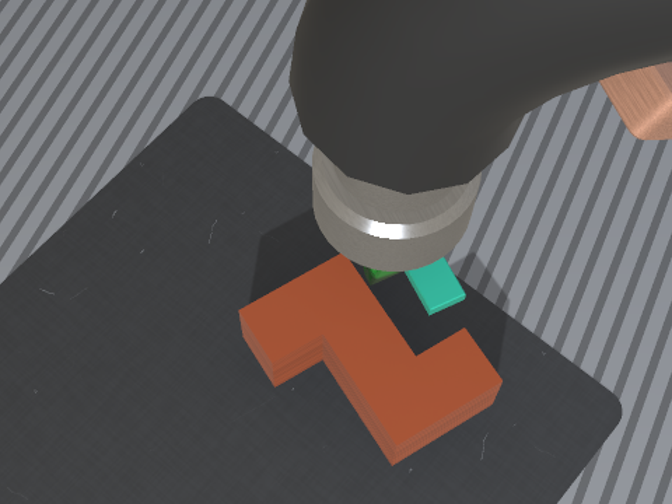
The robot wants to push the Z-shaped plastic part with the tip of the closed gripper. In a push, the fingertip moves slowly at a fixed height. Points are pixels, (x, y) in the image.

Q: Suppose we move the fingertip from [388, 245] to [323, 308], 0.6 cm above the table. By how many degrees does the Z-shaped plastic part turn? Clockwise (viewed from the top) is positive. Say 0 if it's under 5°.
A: -25
